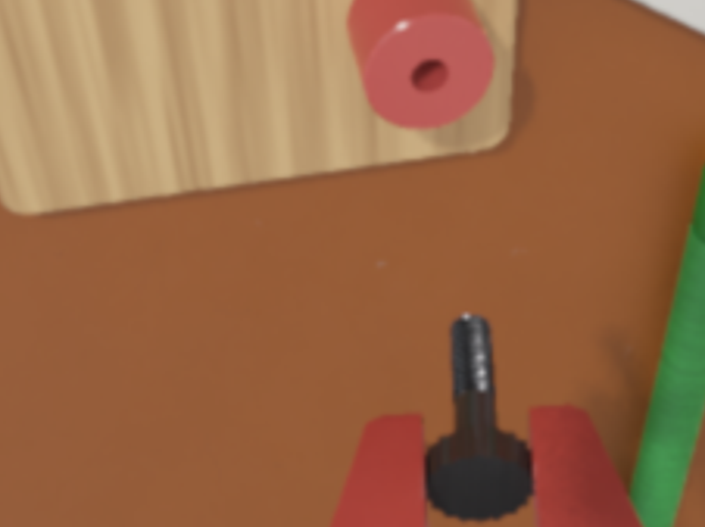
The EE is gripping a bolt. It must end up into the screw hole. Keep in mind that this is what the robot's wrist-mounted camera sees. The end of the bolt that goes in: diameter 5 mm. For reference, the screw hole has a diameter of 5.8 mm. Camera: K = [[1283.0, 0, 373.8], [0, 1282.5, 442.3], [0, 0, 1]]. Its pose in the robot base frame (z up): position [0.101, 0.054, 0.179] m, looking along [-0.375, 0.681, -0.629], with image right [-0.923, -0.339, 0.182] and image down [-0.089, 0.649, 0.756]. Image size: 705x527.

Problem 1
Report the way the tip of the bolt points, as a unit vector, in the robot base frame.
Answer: [-0.17, -0.08, -0.98]
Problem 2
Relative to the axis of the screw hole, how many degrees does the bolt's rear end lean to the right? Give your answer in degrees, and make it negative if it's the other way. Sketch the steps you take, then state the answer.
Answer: Tip at [470, 327]
20 mm back along its center line: [477, 459]
If it were straight, that would be at [512, 456]
The difference has a component of 33.8 px to the left
At about 9.21 px/mm, that's 33.8 / 9.21 = 3.7 mm
Its rear end leans asin(3.7 / 20) = 11° that way, so its tip points to the right
Answer: -11
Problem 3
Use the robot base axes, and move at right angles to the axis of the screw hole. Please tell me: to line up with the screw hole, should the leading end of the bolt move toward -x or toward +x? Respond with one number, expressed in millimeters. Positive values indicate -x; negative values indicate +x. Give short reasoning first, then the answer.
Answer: Move to the right ≈ 5.7 mm, along [-0.79, -0.61, 0.00]
Move further from the camera ≈ 4.0 mm, along [-0.61, 0.79, 0.00]
x: 5.7 × -0.79 + 4.0 × -0.61 = -6.9 mm
Answer: 6.9
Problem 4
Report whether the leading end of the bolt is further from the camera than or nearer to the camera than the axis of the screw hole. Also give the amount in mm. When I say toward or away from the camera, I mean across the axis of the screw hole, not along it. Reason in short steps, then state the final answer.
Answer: Tip at [470, 327], screw hole at [429, 75]
Gap along the axis ≈ 53.9 mm
Pushed straight in, it lands at [385, 68]
Its miss has a component of 23.0 px nearer to the camera
Scale that way ≈ 5.72 px/mm
Offset = 23.0 / 5.72 = 4.0 mm
Answer: nearer, 4.0 mm
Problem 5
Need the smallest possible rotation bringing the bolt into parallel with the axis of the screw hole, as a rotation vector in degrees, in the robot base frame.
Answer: [4, -10, 0]
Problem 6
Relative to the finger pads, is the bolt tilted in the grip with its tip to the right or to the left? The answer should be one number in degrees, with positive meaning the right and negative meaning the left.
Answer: 0
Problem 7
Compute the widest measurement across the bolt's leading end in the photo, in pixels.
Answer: 41 px
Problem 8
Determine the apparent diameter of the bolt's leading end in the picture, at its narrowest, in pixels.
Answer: 28 px
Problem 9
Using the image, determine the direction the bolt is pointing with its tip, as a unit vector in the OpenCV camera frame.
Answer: [0.01, -0.78, 0.63]
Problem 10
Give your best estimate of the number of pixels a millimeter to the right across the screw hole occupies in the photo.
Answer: 6.9
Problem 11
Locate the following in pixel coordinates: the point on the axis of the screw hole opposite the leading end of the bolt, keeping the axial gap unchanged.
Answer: [523, 333]
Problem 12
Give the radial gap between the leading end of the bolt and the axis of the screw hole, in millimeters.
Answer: 7.0 mm
